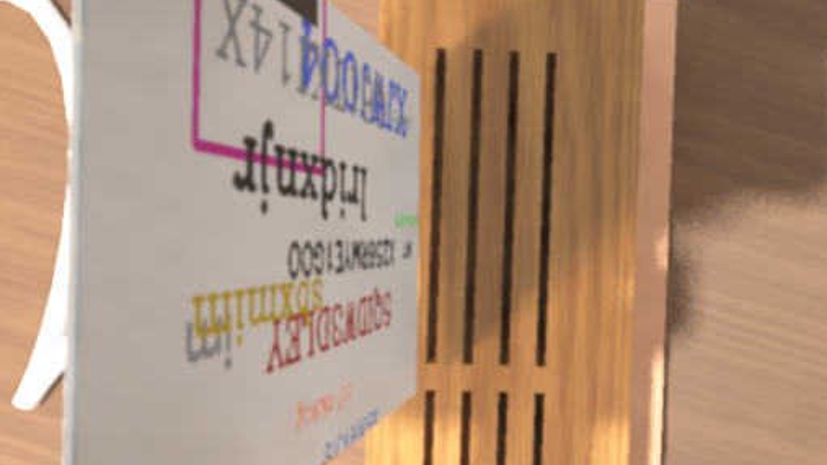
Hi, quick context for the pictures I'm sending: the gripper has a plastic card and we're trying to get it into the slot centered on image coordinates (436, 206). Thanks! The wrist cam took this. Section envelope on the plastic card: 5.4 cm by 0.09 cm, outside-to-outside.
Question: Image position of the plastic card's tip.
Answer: (416, 233)
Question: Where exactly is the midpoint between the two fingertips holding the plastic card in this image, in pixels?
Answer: (227, 232)
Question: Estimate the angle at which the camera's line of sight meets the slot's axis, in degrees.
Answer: 12.8°
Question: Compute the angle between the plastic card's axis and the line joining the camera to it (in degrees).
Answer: 13.9°
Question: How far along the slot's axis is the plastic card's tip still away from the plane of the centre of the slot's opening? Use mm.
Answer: Can't tell exactly when looking along the axis: roughly 0 to 14 mm. A look from the side would settle it.
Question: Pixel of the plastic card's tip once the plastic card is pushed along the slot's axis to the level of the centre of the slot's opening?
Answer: (419, 233)
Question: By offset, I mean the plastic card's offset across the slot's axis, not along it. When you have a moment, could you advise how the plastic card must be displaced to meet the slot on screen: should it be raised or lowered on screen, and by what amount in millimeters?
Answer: Raised, 4.7 mm
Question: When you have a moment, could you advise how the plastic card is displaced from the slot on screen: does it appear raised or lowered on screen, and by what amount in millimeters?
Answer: Lowered, 4.7 mm
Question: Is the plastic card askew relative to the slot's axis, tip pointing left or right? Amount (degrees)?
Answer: Left, 0.2°
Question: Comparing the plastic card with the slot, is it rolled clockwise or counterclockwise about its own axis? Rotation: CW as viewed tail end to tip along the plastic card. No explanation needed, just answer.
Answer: Counterclockwise
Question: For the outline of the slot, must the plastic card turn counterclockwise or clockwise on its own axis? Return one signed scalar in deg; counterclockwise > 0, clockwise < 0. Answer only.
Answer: -1.6
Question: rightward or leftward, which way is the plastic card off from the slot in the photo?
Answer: leftward
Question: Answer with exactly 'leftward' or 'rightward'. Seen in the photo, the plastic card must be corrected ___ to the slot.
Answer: rightward
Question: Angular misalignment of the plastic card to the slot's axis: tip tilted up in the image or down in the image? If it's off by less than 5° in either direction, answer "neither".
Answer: neither
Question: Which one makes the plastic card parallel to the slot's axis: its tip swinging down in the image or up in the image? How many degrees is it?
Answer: Up, 2.1°
